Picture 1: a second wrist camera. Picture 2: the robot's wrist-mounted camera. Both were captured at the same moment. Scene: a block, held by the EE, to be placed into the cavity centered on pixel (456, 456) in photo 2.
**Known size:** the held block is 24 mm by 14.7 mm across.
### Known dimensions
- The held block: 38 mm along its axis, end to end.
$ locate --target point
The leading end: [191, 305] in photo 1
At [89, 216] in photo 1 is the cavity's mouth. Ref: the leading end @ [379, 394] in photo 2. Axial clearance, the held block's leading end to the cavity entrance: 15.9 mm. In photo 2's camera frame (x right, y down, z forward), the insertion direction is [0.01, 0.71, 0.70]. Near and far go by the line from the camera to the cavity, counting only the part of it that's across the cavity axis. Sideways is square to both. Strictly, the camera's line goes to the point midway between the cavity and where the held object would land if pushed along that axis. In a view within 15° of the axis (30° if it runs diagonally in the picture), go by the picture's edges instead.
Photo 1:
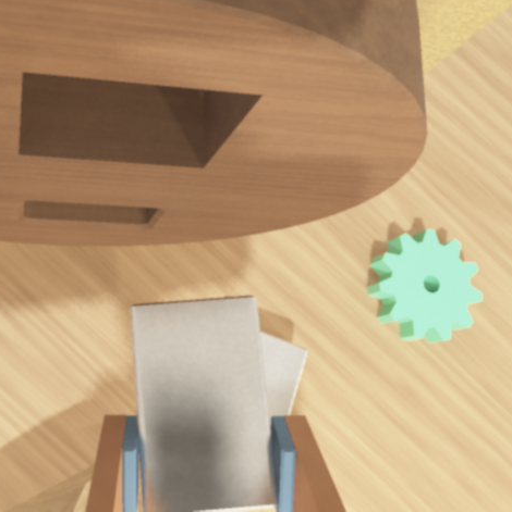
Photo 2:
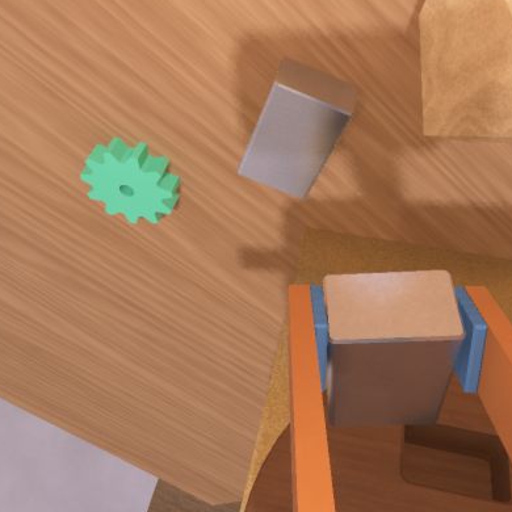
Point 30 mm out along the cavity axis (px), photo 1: [85, 376]
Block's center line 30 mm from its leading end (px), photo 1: [205, 464]
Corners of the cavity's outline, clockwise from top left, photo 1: [24, 201], [161, 209], [146, 229], [22, 222]
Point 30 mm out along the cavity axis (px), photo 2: [491, 399]
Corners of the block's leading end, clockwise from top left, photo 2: [327, 367], [424, 364], [436, 422], [331, 425]
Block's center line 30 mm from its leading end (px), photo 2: [388, 326]
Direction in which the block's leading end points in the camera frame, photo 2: [0.09, 0.69, 0.72]
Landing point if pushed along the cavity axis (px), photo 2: [370, 423]
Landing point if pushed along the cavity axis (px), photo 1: [191, 226]
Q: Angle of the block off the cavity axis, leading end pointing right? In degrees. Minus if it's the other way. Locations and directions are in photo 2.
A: 3.0
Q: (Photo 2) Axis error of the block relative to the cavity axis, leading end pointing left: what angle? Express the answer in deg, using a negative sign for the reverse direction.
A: -3.0
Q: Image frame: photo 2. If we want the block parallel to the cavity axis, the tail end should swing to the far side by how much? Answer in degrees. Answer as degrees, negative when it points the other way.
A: 4.2
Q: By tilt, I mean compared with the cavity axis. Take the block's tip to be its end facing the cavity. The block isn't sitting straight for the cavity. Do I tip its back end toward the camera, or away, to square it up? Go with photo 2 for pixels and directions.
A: Away
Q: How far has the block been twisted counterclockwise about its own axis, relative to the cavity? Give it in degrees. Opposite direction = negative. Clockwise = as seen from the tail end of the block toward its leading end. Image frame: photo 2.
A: 11.8
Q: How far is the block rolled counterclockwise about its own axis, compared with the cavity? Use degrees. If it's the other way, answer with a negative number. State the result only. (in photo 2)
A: 11.8
